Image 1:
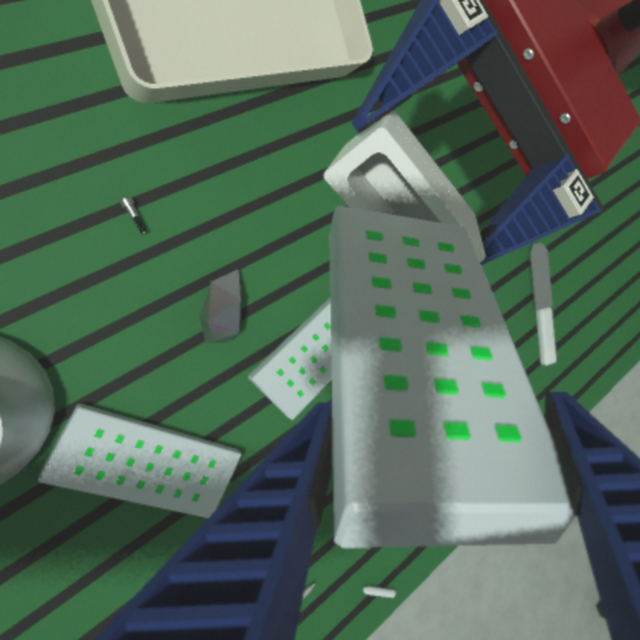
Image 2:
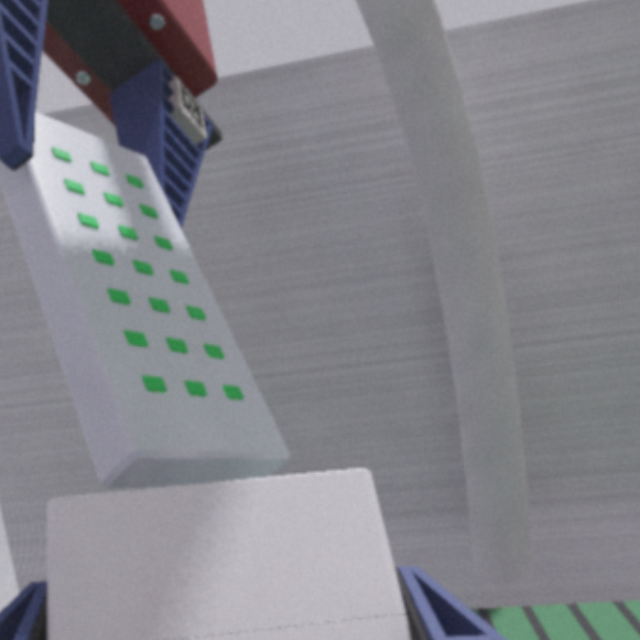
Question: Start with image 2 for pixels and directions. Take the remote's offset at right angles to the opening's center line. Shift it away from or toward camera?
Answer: Toward
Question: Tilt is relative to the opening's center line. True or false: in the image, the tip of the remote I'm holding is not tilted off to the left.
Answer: True
